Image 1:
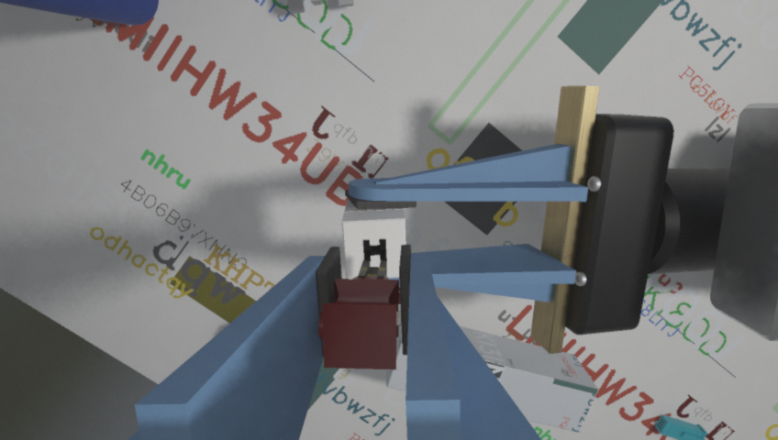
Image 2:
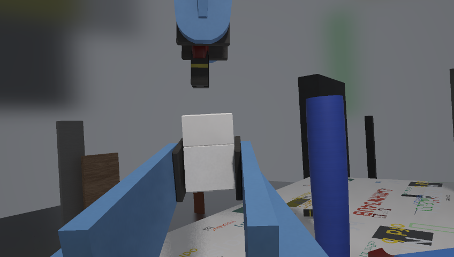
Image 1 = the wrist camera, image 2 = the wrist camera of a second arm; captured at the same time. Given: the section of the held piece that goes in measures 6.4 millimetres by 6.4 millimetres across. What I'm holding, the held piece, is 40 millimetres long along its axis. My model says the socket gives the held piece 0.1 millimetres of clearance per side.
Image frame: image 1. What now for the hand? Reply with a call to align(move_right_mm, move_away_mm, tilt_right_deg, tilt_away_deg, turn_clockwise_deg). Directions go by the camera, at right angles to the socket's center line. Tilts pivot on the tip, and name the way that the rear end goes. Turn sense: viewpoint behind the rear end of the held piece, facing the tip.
align(-0.2, -2.2, 4, 3, -3)
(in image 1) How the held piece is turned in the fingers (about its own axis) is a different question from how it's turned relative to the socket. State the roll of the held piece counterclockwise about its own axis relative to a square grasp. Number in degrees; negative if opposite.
-3
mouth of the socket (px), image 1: (374, 250)
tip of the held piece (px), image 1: (375, 271)
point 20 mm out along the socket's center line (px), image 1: (374, 276)
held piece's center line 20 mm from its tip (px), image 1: (368, 299)
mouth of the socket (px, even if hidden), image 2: (207, 115)
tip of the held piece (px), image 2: (200, 86)
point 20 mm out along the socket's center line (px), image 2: (204, 63)
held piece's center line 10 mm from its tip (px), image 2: (200, 61)
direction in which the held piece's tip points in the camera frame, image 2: [0.00, 1.00, -0.06]
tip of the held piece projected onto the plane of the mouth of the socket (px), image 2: (201, 115)
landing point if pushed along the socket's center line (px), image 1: (375, 257)
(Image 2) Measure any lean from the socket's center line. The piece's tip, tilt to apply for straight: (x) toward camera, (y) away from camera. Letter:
y
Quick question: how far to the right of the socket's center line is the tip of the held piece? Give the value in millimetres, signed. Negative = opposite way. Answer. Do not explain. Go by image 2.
-2.2
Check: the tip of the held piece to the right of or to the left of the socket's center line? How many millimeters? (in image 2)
2.2 mm left
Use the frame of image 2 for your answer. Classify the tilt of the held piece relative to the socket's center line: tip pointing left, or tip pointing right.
left
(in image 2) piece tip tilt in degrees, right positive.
-4
